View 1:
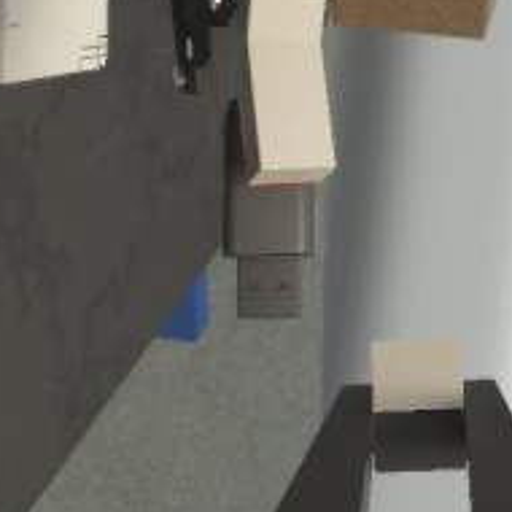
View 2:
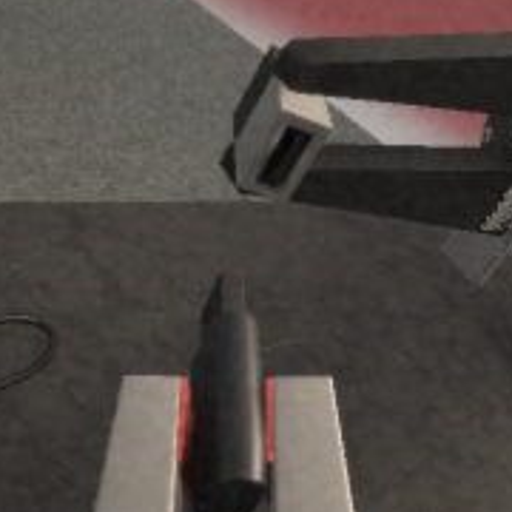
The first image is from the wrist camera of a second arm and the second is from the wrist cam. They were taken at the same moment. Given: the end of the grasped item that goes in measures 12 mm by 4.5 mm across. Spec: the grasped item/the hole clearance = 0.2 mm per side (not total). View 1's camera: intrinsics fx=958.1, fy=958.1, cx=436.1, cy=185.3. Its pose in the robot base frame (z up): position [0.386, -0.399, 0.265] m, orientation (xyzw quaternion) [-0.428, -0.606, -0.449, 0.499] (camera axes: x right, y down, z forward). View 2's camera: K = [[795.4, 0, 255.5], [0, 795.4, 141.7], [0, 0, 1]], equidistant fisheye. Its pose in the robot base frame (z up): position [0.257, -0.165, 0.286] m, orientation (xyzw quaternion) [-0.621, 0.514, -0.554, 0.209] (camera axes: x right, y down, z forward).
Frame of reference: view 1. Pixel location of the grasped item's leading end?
[269, 318]

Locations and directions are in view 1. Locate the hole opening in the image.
[417, 341]

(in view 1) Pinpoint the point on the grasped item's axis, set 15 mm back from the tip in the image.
[269, 242]

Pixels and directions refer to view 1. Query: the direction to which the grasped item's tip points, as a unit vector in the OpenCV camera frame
[0.04, 0.97, -0.23]

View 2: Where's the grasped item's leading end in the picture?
[221, 297]

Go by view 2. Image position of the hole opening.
[283, 158]

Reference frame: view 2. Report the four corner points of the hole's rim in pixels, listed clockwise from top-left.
[288, 124], [314, 134], [280, 190], [254, 181]

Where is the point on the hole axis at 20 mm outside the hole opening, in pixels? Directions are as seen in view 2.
[295, 235]

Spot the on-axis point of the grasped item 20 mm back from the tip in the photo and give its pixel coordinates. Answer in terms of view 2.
[224, 382]

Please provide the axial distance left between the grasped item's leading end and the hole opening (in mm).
5.6

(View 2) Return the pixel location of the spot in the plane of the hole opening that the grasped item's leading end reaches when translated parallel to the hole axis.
[220, 276]

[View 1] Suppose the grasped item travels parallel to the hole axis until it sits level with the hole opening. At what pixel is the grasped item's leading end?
[269, 347]

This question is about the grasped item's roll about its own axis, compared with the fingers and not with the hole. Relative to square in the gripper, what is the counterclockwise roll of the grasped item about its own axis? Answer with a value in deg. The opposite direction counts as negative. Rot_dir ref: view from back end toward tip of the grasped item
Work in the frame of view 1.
-20
